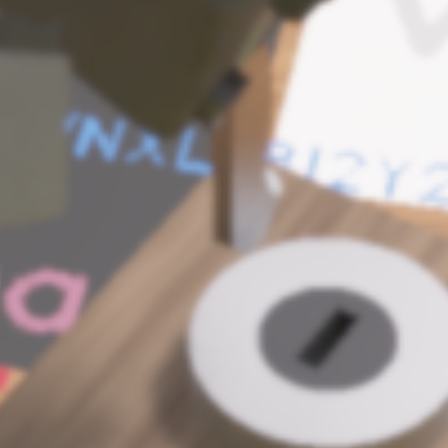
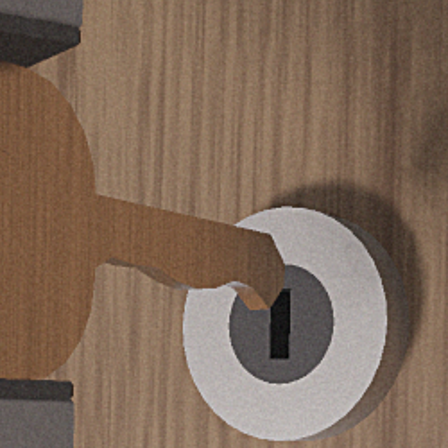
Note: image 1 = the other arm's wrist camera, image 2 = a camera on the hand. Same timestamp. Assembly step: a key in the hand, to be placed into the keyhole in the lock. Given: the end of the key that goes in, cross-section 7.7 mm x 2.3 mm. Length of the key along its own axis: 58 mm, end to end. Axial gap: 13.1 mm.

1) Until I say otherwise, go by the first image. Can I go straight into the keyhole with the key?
No. Shift the key 7.8 mm to the right. Then slide it straight in.
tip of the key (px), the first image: [246, 242]
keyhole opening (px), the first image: [327, 338]
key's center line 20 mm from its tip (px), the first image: [246, 81]
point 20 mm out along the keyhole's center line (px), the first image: [332, 190]
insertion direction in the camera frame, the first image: [0.01, 0.67, 0.74]
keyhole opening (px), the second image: [280, 323]
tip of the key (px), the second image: [274, 275]
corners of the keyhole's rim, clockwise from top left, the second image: [271, 289], [291, 288], [289, 359], [269, 359]
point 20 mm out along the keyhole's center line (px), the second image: [183, 310]
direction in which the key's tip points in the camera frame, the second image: [0.56, 0.01, 0.83]
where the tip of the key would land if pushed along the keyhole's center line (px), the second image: [333, 286]
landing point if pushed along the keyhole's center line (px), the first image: [246, 337]
